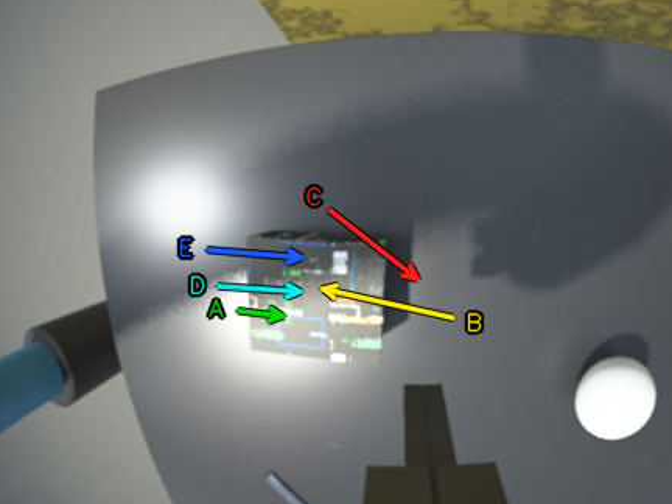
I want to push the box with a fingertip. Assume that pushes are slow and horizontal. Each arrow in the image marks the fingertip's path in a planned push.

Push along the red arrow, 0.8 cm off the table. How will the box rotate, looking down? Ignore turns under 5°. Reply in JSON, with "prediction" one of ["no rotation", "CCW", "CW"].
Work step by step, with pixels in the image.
The push goes from (329, 210) to (416, 278).
In the image, it goes mostly right.
The center of mass is at (320, 292). Projected to the push's height, it's at (325, 286).
The push's line passes above the center of mass.
Pushing right, above the center of mass, turns it clockwise.
Answer: {"prediction": "CW"}
